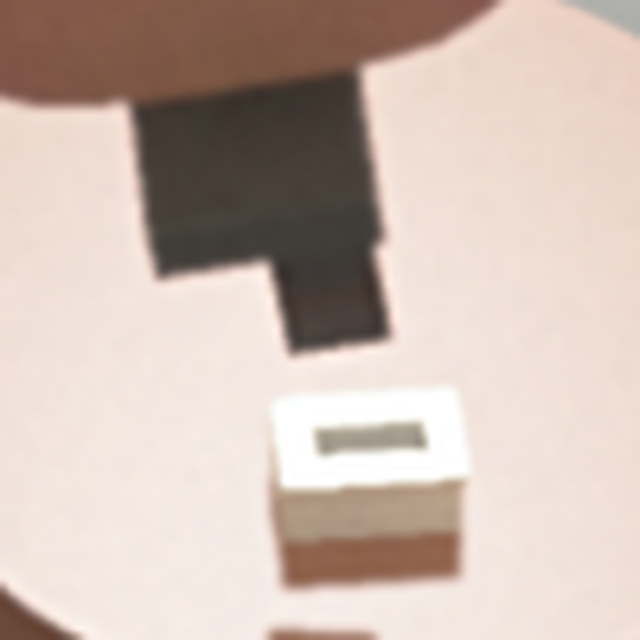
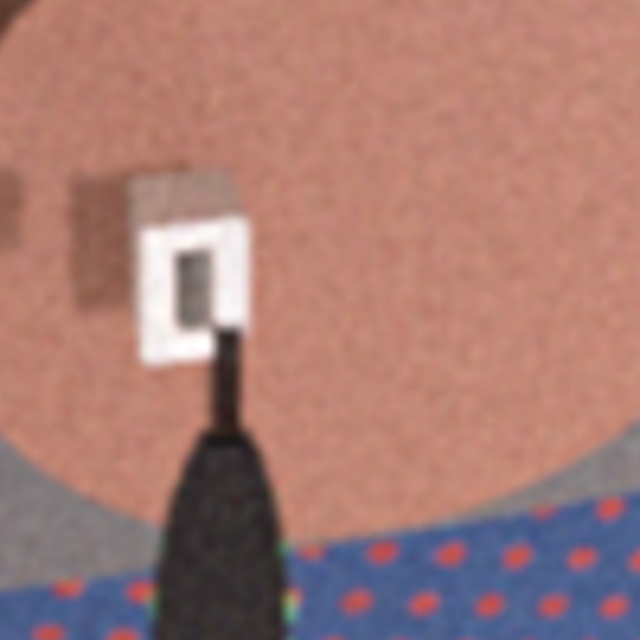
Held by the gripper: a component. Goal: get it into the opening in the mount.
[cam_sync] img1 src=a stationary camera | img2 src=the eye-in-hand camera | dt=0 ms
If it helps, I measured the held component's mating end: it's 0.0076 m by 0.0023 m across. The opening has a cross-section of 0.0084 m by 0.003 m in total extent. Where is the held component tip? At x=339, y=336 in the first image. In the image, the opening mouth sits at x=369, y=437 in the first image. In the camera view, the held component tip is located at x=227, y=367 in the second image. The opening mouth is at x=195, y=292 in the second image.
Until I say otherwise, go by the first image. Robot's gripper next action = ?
Swing the component's tail end 7 deg right and 14 deg farther from the camera, pivoting on its tip. Shift the component 2.6 mm right. Then push it straight in.
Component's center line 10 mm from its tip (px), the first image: x=325, y=269
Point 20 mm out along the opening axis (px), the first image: x=381, y=251
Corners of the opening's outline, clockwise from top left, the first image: x=309, y=425, x=425, y=417, x=430, y=450, x=314, y=457
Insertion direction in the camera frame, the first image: [-0.01, 0.76, 0.65]
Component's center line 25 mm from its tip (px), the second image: x=223, y=602
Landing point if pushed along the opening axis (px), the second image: x=197, y=266
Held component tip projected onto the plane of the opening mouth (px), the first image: x=333, y=438
